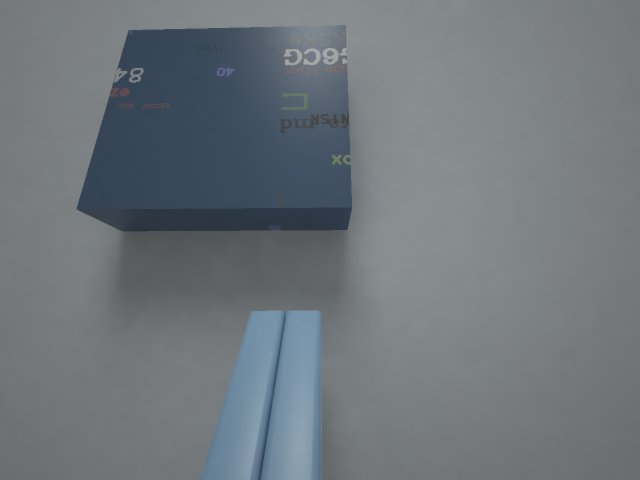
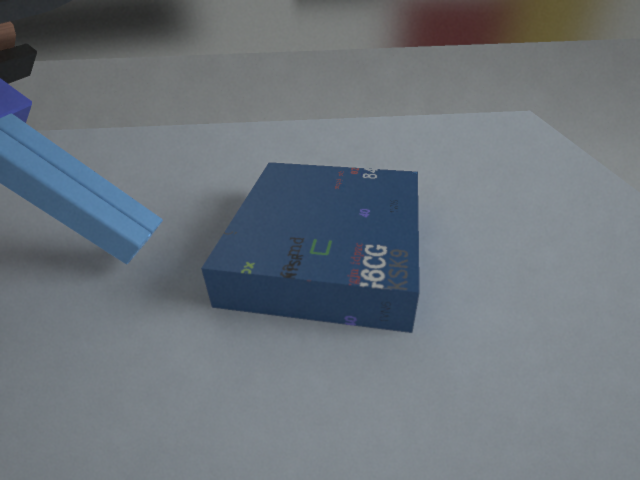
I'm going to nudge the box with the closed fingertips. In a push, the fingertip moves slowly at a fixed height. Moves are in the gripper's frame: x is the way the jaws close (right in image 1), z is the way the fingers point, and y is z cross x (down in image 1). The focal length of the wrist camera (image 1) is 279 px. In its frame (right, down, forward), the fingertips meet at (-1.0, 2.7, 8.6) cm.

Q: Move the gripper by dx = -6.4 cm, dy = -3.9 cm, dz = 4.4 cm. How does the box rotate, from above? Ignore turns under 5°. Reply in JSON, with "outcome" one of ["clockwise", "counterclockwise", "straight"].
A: {"outcome": "clockwise"}

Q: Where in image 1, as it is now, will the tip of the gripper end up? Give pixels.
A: (122, 167)

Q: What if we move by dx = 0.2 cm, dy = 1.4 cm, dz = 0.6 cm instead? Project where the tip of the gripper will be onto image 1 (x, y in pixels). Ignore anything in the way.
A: (297, 342)
